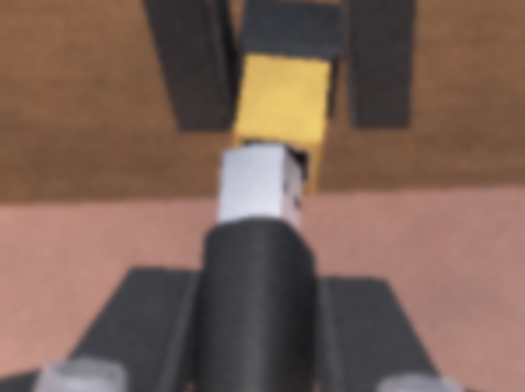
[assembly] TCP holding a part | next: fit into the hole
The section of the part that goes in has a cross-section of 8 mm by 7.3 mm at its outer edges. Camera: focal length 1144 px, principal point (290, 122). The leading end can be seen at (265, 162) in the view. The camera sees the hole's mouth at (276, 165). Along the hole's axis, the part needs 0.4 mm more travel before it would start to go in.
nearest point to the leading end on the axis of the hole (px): (276, 168)
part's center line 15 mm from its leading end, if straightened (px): (251, 264)
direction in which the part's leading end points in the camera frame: [0.03, -0.79, 0.61]
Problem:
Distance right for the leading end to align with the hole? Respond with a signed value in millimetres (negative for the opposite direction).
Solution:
+1.5
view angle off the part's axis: 54°
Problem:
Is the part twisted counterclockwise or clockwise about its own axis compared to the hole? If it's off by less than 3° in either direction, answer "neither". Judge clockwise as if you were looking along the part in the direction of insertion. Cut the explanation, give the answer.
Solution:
counterclockwise
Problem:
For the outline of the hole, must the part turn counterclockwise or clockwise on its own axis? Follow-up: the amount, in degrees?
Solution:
26° clockwise
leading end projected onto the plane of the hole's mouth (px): (265, 159)
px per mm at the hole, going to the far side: 4.9
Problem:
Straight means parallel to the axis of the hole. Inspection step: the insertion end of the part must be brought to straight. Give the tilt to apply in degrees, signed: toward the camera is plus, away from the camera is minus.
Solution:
-2°
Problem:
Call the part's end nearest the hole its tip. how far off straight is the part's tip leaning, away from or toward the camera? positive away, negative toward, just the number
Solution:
-2°
